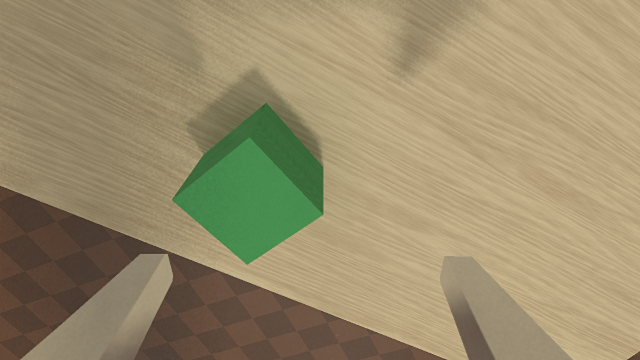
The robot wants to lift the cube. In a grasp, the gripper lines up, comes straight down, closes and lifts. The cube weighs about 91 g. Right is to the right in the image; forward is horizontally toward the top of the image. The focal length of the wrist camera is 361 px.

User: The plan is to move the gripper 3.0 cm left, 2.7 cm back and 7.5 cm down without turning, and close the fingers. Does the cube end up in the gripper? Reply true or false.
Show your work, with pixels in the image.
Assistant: Open fingertips: (177, 205) and (333, 205)
Their height above the table: 2.3 cm
Way in: clear.
The fingers overlap it by 2.4 cm from their tips.
They meet a corner or a slope.
That's too steep for friction to hold.
Answer: false
